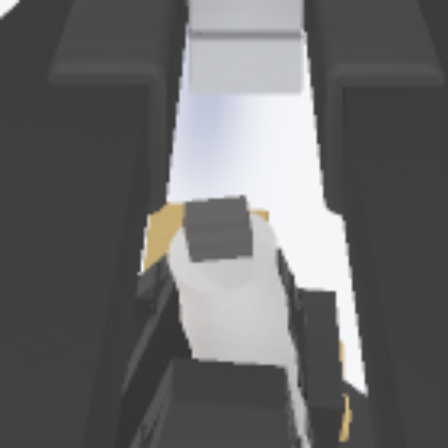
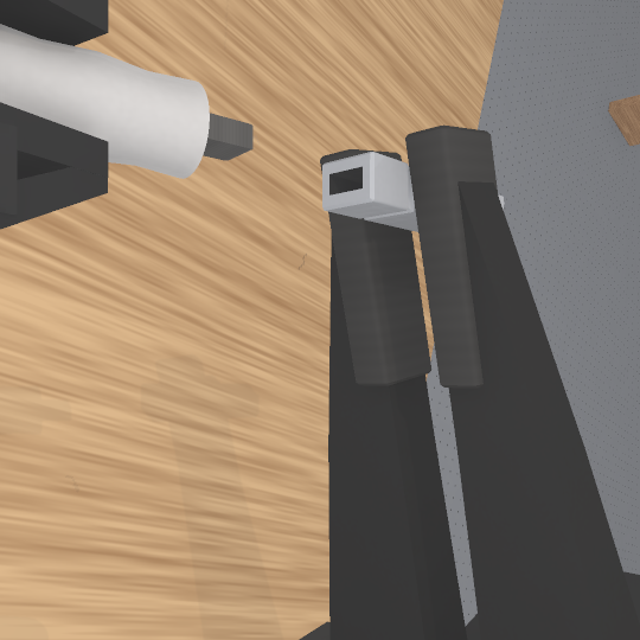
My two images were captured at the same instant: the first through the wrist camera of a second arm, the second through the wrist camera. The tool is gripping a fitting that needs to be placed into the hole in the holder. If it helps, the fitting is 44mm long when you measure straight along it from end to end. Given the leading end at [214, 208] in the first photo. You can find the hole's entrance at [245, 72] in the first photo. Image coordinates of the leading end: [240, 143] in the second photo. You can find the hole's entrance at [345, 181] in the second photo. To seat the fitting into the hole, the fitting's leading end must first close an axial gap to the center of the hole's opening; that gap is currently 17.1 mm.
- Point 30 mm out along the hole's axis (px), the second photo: [98, 111]
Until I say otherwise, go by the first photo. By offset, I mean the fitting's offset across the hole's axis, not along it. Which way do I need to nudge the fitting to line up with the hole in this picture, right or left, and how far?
Right, 3.2 mm
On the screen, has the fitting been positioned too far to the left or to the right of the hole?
It has been positioned too far to the left.
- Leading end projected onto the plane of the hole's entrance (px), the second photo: [361, 179]
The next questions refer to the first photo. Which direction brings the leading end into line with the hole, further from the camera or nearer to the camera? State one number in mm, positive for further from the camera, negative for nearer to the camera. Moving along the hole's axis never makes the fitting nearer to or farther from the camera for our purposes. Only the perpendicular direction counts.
0.1
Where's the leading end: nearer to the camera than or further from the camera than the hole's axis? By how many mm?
Nearer, 0.1 mm
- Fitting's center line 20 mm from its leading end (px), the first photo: [241, 345]
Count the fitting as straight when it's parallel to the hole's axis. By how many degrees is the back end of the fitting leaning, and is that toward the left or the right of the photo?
8°, toward the right.
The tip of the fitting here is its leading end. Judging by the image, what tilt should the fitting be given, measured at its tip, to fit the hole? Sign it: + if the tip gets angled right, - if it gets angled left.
8°
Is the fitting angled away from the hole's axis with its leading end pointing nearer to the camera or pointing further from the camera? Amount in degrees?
0 deg
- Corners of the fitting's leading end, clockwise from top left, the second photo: [227, 138], [253, 124], [253, 149], [227, 161]
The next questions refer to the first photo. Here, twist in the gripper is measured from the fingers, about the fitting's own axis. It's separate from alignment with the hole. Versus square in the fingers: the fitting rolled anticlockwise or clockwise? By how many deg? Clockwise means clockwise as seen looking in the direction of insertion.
0 deg
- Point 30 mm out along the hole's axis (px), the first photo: [245, 298]
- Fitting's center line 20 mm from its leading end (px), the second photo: [13, 87]
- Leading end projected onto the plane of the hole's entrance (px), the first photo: [212, 73]
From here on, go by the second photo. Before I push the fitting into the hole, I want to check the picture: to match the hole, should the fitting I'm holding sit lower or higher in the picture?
lower
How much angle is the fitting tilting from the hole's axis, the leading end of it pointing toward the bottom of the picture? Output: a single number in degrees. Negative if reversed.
-2
